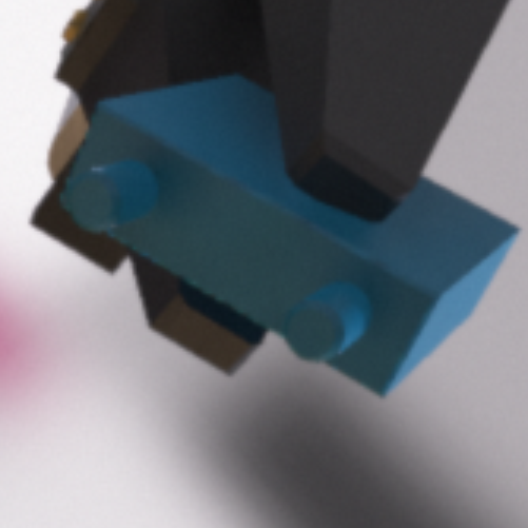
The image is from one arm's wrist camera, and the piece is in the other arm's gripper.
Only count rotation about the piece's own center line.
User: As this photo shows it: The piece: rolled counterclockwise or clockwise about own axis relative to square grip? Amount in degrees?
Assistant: 17.2° counterclockwise
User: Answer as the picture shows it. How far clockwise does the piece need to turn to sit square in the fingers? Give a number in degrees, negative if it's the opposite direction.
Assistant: 17.2
